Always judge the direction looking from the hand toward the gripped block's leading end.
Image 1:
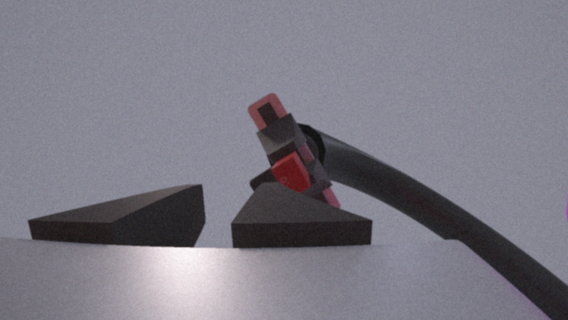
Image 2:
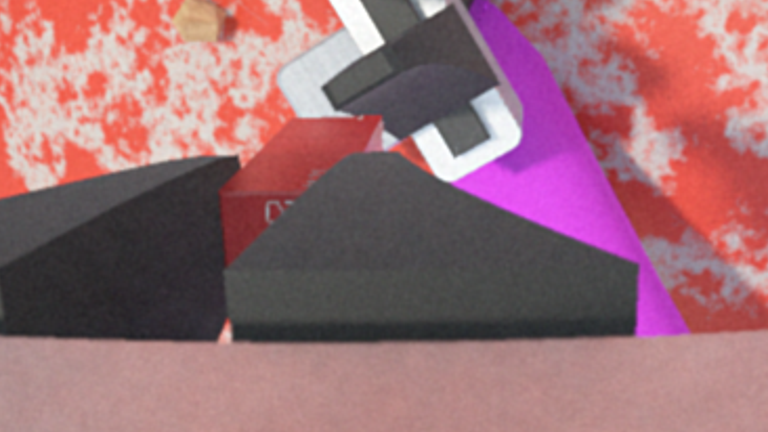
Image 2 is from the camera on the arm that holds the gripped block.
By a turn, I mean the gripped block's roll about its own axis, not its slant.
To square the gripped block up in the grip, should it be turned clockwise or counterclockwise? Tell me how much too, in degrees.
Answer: 0°

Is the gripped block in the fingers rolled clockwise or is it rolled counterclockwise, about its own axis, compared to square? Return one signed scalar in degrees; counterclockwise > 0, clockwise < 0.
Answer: 0
